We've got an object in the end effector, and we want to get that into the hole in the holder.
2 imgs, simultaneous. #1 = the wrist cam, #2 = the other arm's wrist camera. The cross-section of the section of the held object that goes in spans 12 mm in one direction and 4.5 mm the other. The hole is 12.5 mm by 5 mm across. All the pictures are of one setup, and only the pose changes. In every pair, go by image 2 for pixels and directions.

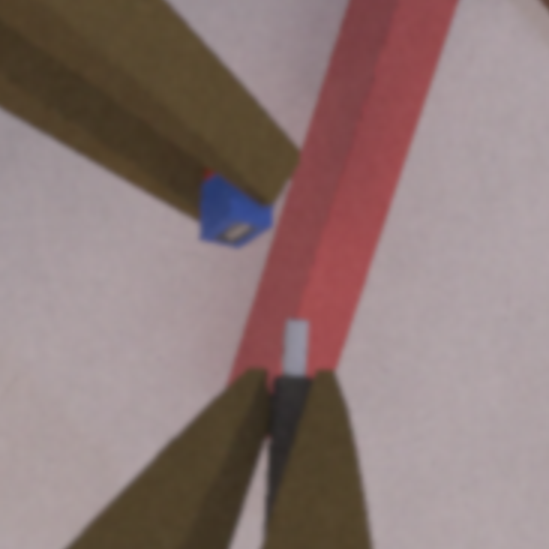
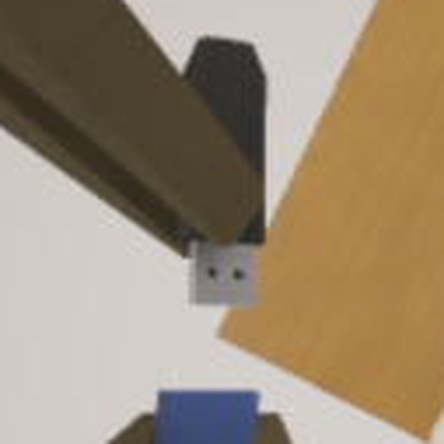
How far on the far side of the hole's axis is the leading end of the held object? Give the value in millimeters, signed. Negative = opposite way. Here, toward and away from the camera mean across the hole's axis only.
15.2
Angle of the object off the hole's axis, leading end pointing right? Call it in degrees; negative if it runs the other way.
0
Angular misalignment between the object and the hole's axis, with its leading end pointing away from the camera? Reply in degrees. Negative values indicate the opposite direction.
0
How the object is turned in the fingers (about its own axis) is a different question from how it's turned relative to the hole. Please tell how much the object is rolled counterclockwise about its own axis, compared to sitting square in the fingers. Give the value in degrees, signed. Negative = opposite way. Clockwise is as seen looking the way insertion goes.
-11
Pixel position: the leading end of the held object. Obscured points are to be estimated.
[222, 304]
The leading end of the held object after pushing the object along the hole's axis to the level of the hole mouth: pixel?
[220, 395]

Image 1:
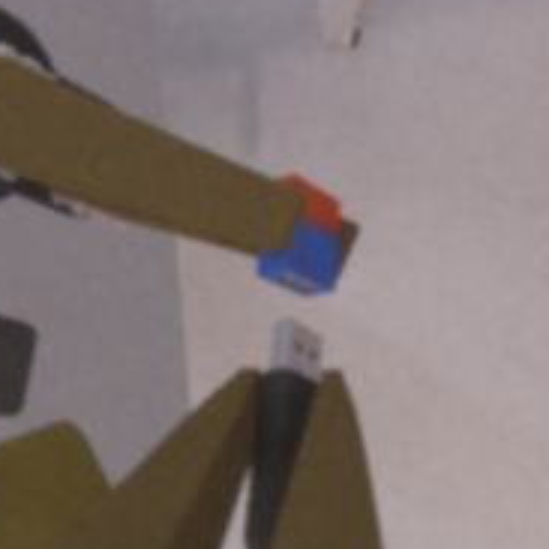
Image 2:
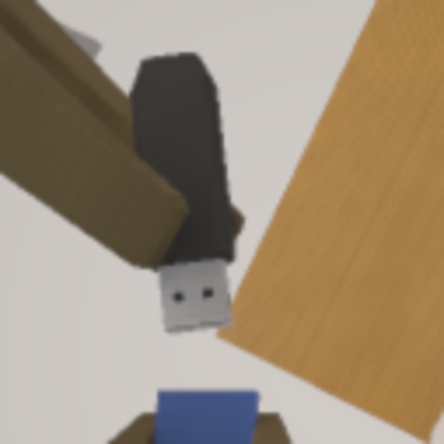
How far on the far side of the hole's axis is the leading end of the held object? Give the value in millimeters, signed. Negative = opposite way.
4.2
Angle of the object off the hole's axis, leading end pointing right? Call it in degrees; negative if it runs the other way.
7
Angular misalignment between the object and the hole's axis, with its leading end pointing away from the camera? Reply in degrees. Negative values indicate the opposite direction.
-5
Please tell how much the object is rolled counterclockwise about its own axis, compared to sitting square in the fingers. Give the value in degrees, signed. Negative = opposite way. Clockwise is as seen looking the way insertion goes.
30
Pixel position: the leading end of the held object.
[198, 328]
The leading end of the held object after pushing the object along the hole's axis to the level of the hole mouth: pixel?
[198, 392]

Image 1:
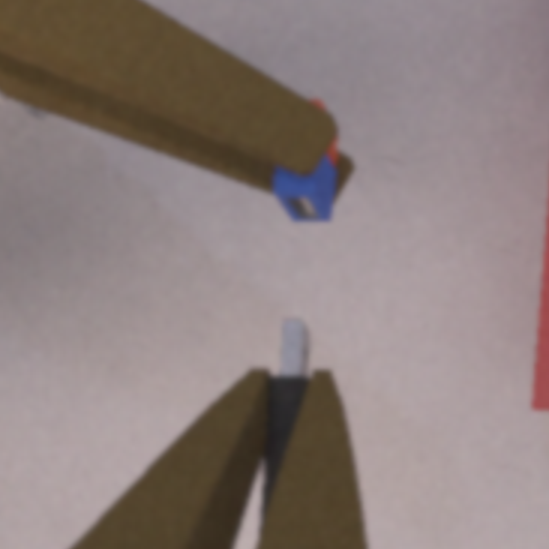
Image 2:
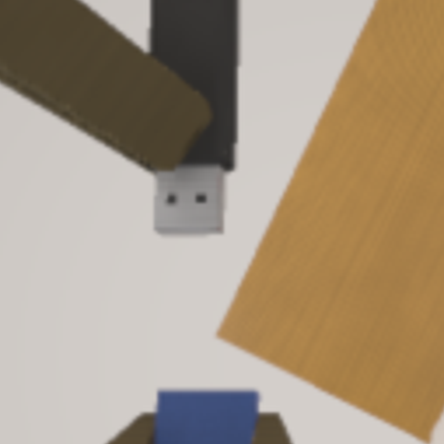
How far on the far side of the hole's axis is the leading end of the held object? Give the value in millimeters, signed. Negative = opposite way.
2.9
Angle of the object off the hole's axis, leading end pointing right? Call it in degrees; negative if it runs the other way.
-1
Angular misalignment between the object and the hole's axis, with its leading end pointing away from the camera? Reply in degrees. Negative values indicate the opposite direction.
-1
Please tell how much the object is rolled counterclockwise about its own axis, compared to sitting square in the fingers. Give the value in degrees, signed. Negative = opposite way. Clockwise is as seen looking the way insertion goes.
0
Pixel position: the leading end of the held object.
[189, 232]
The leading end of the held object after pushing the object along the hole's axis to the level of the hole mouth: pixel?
[186, 391]

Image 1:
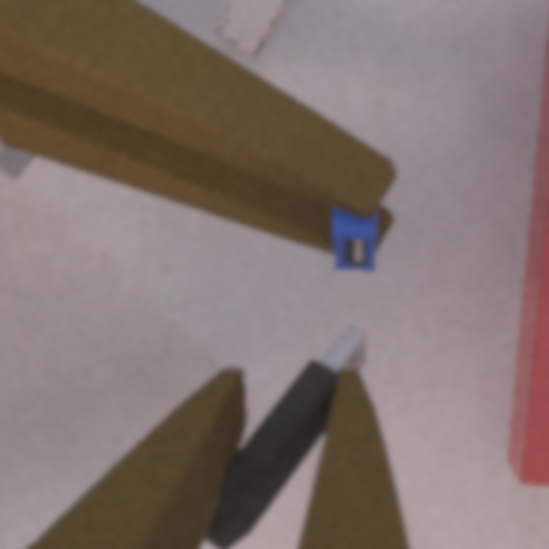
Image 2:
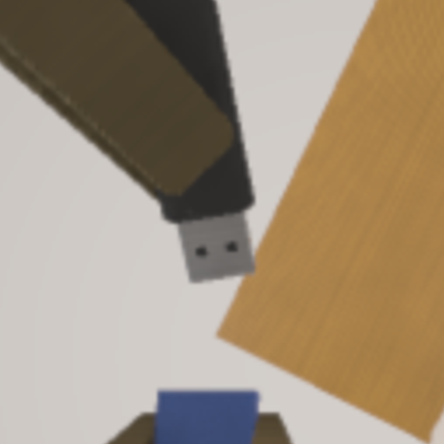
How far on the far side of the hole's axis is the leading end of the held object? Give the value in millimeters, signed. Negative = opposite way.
1.4
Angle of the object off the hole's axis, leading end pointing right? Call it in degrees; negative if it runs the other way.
12
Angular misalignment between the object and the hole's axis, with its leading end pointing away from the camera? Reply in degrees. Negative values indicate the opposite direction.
30
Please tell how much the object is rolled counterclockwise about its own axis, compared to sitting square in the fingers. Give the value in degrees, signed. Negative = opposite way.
-3
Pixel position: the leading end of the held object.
[223, 274]
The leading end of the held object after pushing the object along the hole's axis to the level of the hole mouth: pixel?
[221, 391]

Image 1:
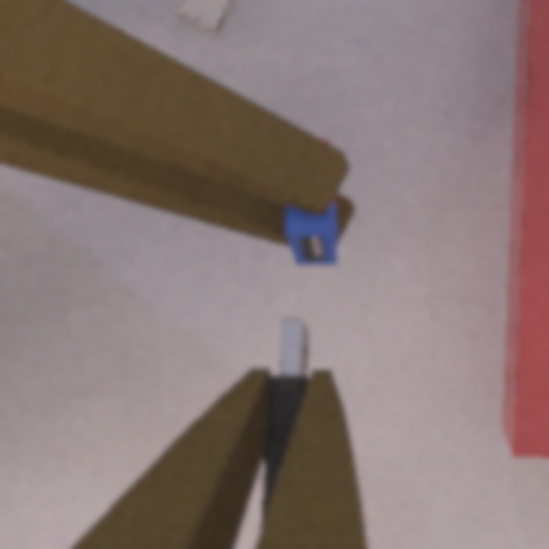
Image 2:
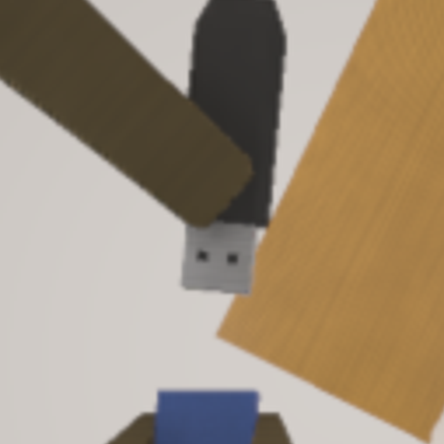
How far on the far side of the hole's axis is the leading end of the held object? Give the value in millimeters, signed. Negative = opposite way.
-3.7
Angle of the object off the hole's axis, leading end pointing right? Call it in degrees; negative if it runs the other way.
-5
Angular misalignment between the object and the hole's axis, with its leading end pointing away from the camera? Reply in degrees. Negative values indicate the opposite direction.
4
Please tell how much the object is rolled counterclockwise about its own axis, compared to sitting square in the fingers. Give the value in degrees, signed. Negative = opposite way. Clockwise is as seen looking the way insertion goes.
0
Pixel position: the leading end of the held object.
[216, 291]
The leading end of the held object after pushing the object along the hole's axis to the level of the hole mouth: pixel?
[214, 390]

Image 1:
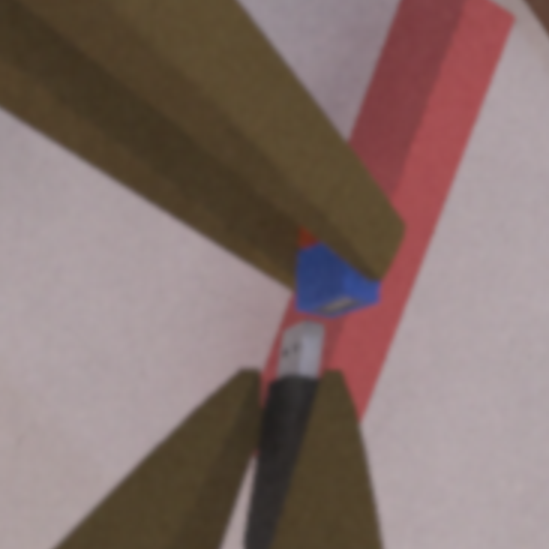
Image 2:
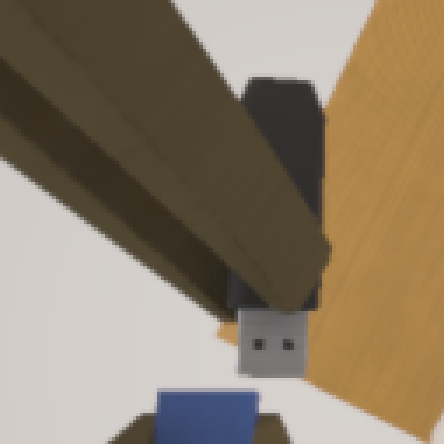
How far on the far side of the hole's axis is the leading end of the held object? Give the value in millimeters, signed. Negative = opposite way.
-1.9
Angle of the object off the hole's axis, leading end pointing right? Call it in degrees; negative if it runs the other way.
-1
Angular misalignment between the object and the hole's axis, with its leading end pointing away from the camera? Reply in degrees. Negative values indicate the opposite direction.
5
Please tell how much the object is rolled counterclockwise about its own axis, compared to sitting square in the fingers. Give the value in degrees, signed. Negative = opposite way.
-31
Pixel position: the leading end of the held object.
[271, 377]
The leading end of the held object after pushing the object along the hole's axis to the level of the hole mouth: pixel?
[271, 391]
